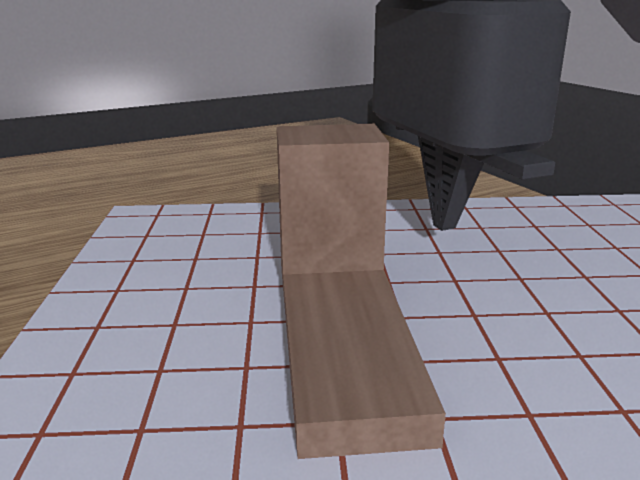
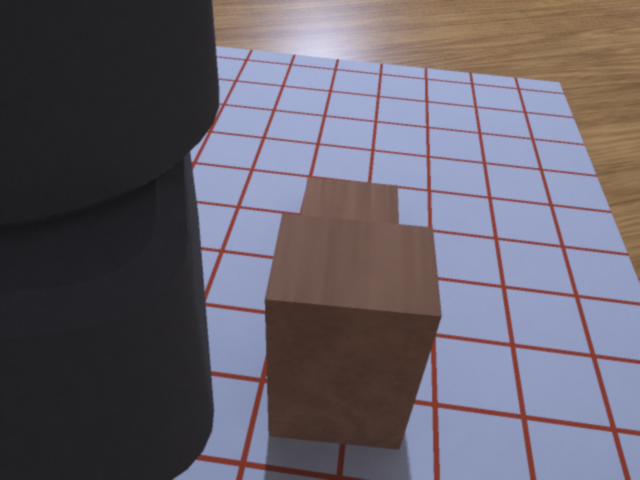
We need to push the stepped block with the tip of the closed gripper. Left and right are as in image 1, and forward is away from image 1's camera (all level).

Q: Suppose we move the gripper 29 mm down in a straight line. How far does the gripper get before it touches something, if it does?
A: About 16 mm
